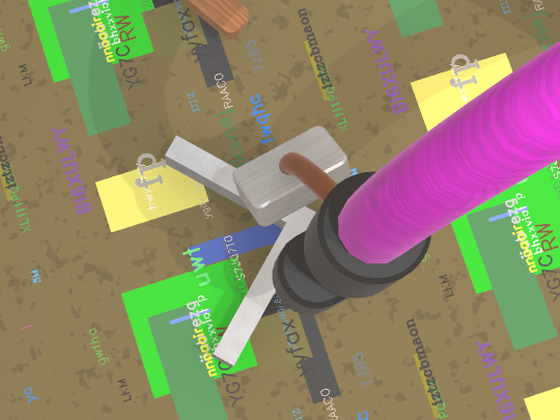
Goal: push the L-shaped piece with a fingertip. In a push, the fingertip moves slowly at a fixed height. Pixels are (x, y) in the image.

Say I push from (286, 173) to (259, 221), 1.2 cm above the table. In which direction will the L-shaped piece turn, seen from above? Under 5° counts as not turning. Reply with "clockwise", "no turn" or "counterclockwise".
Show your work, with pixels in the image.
In the image, it goes mostly down.
The center of mass is at (249, 239).
The push's line passes through the center of mass.
Pushing down, through the center of mass, slides it with almost no turn.
Answer: no turn
